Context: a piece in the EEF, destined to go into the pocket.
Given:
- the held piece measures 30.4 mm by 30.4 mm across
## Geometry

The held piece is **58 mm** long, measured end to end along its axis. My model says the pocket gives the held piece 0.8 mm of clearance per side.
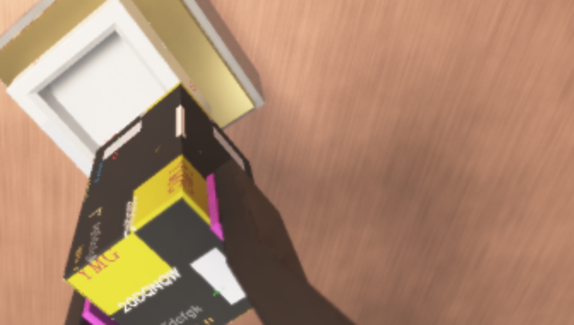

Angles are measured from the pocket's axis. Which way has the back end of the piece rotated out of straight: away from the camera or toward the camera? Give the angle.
Toward the camera, 3°

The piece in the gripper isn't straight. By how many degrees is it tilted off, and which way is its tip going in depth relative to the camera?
3°, tip away from the camera

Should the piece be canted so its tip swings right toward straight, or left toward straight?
Right

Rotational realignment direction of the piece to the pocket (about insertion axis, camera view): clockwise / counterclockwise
clockwise

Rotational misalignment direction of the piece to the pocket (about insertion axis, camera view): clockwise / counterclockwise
counterclockwise

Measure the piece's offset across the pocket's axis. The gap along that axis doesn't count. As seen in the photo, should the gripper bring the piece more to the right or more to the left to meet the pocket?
It should bring it more to the left.
